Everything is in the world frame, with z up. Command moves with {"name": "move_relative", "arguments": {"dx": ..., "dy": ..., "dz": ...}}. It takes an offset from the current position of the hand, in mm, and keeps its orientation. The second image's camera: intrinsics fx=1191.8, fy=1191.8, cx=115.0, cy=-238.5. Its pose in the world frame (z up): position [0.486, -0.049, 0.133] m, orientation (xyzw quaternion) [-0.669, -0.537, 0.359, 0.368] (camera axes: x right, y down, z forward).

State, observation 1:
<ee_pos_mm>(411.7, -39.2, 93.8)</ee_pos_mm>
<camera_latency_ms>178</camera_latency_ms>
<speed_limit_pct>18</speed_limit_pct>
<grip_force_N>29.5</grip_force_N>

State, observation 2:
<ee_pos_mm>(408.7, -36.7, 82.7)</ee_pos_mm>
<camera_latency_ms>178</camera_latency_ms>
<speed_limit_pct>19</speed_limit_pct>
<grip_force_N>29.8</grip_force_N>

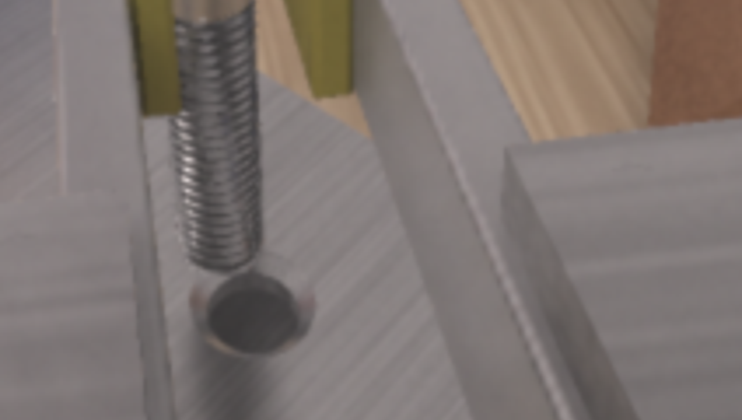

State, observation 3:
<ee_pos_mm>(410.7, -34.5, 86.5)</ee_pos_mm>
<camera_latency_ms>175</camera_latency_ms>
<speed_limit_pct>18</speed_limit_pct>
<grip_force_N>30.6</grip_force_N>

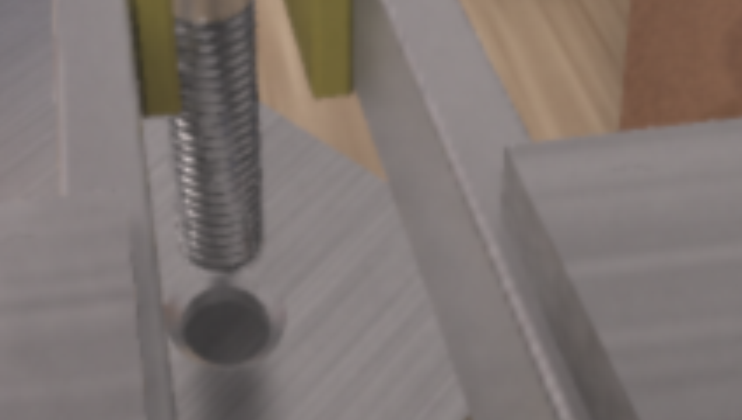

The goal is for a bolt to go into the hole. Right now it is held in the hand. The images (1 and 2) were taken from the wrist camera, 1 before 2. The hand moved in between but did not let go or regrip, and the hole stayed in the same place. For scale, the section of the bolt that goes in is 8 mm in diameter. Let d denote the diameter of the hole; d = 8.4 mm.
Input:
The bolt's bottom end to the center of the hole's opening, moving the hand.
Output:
{"name": "move_relative", "arguments": {"dx": -0.2, "dy": 0.0, "dz": -10.0}}
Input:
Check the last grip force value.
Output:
30.6 N
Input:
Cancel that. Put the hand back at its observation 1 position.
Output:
{"name": "move_relative", "arguments": {"dx": 1.0, "dy": -4.7, "dz": 7.3}}
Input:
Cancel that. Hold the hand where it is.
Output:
{"name": "move_relative", "arguments": {"dx": 0.0, "dy": 0.0, "dz": 0.0}}
